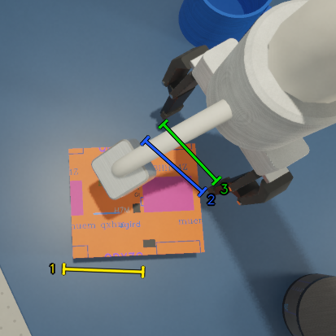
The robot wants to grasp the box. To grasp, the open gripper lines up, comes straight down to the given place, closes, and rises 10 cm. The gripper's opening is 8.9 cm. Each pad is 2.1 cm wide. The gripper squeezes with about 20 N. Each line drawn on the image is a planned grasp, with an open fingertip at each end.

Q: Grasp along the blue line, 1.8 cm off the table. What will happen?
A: It slips out as the fingers close.
